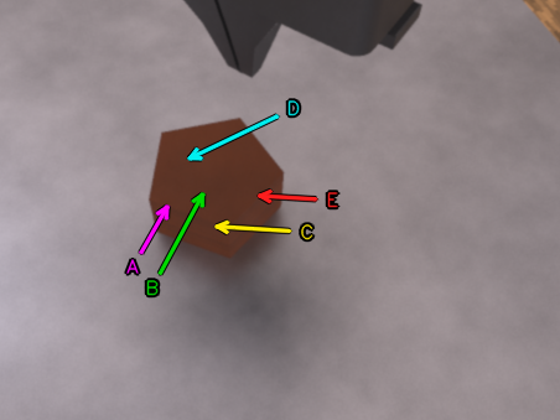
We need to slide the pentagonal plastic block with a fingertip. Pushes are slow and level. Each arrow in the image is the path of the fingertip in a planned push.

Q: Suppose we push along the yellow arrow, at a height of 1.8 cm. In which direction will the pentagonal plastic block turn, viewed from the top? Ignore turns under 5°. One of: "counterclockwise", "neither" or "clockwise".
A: clockwise
